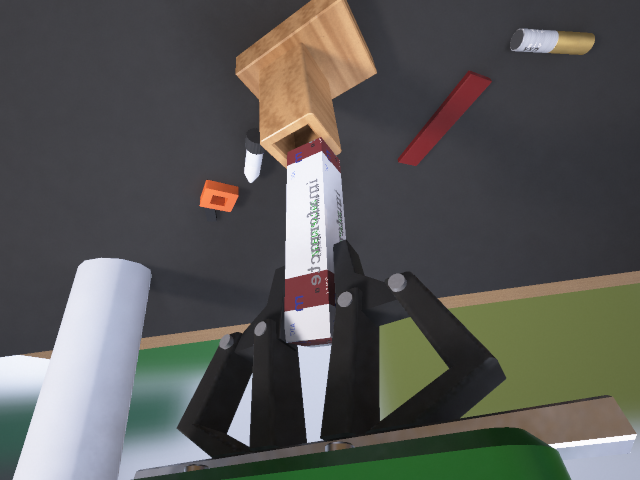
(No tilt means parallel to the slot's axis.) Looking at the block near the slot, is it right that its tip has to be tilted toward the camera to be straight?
No

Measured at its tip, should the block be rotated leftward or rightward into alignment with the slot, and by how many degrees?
Leftward, 4°

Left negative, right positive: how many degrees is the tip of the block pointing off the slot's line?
4°

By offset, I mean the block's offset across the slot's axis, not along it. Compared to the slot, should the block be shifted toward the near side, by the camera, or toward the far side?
Toward the far side, 2.3 mm.

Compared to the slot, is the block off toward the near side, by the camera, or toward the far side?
Toward the near side, 2.3 mm.

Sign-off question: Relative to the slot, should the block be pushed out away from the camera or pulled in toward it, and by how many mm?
Out away from the camera, 2.3 mm

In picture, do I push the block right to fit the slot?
No
